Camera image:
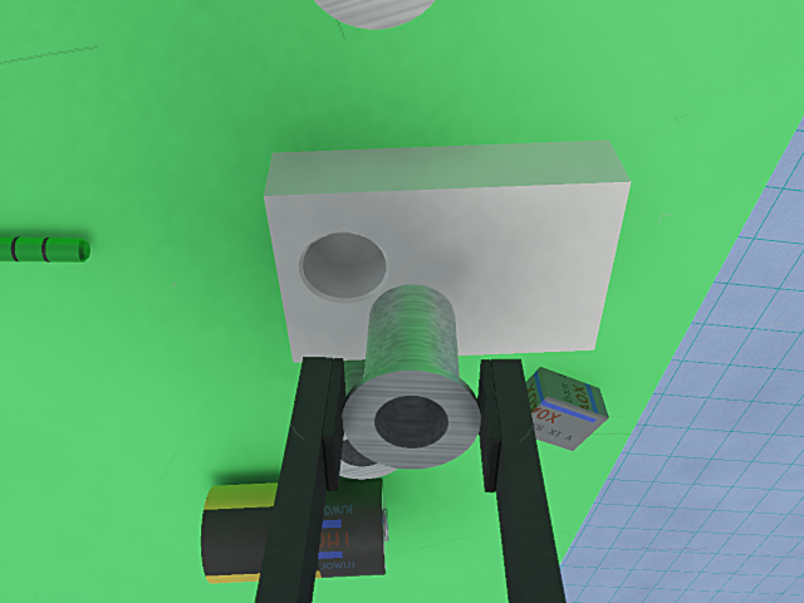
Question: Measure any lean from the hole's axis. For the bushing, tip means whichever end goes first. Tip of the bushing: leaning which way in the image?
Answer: Right

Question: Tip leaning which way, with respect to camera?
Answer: Away from the camera.

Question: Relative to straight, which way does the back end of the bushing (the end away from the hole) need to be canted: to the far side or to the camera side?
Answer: Far side

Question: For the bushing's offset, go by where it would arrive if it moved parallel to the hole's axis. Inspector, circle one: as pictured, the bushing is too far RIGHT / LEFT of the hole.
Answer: Right

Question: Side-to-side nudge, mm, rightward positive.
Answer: -15.6 mm
